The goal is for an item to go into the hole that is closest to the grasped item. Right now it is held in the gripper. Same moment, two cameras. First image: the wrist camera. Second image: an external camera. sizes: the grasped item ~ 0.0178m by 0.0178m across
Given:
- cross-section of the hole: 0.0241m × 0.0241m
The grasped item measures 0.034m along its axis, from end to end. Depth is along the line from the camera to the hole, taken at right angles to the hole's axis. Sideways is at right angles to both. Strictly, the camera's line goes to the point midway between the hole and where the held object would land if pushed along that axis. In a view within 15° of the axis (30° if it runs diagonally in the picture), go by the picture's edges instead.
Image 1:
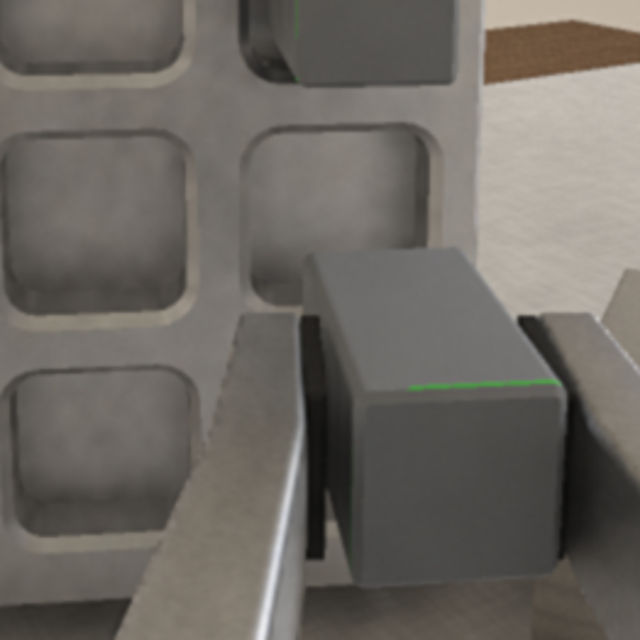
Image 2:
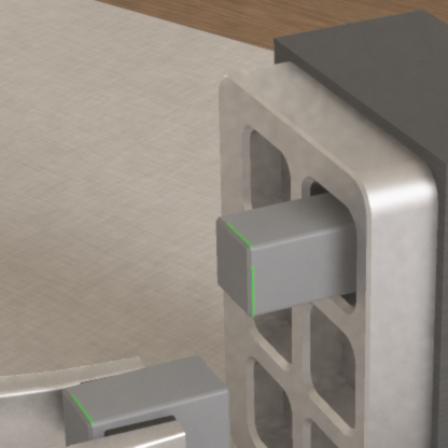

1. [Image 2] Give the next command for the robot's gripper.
It's lined up and straight, so guide it straight in.
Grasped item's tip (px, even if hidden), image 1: (382, 324)
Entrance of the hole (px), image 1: (341, 223)
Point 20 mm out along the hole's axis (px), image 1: (368, 278)
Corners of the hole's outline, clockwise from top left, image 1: (250, 137), (433, 132), (428, 305), (251, 312)
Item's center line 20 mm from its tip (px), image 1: (422, 410)
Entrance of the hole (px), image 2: (327, 367)
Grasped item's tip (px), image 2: (215, 403)
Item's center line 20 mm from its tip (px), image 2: (134, 424)
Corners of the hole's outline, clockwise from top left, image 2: (304, 300), (352, 346), (351, 436), (304, 387)
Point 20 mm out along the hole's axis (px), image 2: (250, 387)
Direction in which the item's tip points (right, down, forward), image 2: [0.92, -0.20, 0.33]
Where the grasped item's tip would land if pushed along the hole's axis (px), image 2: (327, 374)
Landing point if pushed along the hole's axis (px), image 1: (340, 235)
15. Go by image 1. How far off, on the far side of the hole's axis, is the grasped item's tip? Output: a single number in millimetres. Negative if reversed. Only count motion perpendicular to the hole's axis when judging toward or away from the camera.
+1.6
